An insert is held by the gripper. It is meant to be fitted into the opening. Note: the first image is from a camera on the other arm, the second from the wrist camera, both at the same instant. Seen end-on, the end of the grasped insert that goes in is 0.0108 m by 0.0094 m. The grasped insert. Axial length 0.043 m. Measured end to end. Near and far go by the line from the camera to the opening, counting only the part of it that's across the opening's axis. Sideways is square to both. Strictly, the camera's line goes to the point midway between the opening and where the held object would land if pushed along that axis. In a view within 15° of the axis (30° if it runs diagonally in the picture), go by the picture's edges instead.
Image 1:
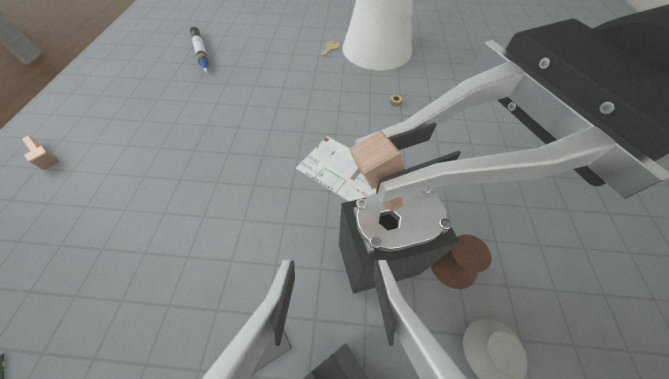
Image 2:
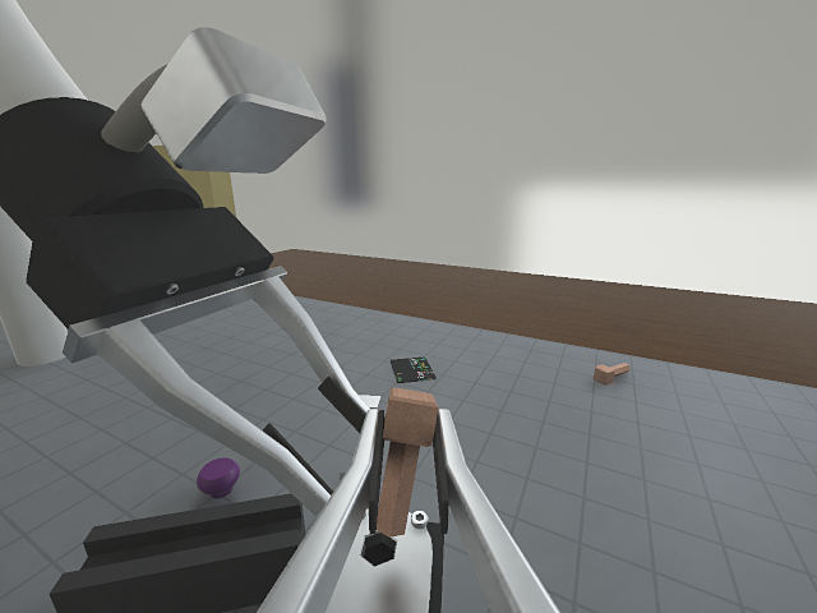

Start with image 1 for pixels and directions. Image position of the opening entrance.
(389, 219)

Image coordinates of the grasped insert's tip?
(393, 202)

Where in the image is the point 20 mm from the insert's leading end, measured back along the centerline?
(385, 181)

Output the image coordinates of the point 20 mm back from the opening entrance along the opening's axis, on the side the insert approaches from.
(397, 202)

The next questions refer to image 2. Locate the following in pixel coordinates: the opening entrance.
(378, 547)

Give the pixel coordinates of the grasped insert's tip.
(390, 527)

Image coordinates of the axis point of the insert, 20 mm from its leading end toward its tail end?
(401, 465)

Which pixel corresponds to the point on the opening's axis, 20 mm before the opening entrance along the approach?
(376, 500)

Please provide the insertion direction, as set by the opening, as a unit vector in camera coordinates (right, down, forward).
[0.00, 0.95, 0.32]

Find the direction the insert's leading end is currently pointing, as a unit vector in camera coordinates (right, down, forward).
[-0.17, 0.98, -0.02]

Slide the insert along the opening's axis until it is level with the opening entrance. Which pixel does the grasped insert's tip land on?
(390, 553)

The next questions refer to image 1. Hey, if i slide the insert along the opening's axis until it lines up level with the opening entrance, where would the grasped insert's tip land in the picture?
(389, 212)

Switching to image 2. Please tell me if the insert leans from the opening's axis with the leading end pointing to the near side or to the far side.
near side

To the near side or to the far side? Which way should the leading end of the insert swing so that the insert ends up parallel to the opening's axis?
far side

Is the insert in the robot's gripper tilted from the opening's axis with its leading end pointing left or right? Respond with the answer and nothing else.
left

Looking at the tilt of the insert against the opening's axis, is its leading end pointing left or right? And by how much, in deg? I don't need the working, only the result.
12° left

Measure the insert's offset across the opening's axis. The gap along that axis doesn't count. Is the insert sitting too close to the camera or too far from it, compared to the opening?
Too close

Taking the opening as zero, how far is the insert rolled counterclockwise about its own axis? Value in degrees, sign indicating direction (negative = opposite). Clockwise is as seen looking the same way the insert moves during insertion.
+7

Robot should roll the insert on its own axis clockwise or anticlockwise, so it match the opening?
clockwise

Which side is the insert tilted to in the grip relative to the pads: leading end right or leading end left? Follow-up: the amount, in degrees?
10° left
